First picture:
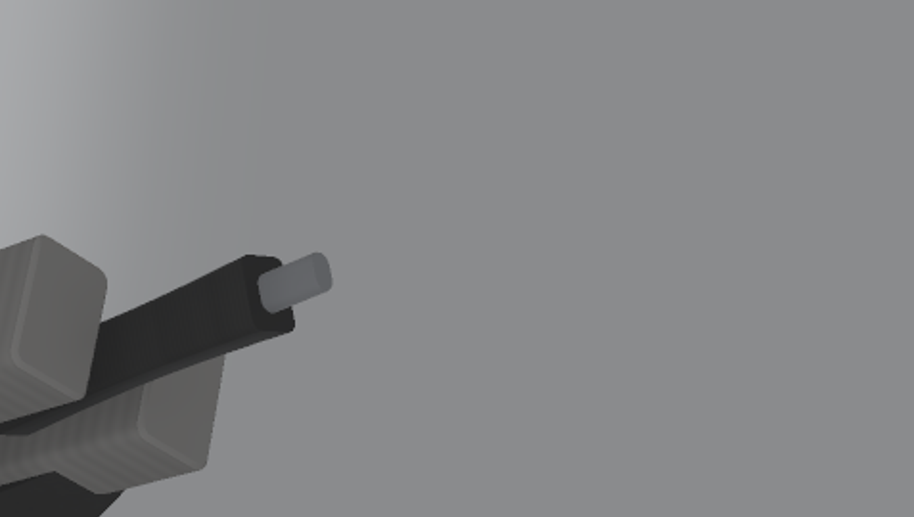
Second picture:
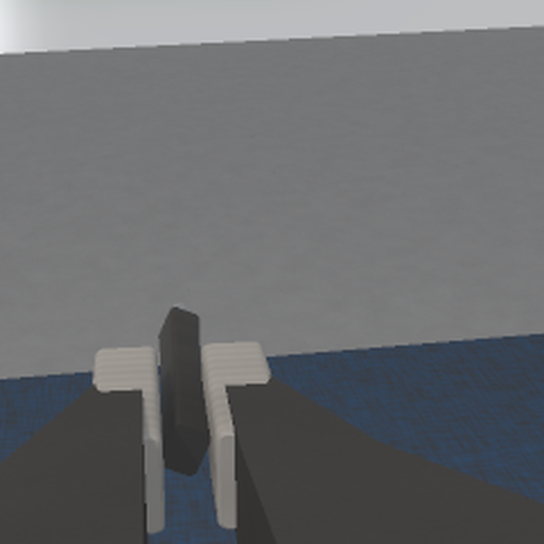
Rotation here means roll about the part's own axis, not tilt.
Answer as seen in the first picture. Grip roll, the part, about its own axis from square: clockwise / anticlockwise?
anticlockwise

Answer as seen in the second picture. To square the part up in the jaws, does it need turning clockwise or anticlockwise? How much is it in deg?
anticlockwise, 24°

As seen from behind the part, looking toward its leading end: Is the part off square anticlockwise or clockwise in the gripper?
clockwise

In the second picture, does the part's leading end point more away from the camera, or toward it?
away

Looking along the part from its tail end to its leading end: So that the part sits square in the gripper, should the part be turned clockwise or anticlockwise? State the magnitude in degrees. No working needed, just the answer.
anticlockwise, 24°
